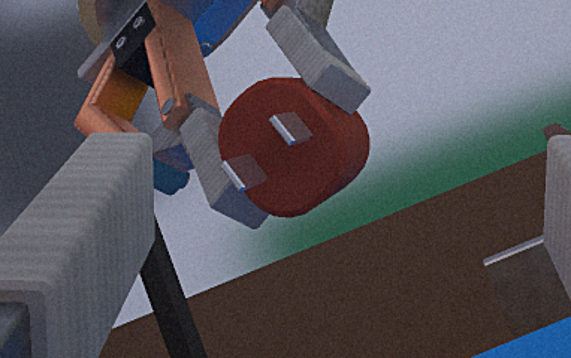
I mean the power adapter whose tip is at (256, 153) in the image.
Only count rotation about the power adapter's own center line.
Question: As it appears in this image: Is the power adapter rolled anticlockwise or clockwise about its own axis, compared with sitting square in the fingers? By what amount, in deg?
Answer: 8° clockwise
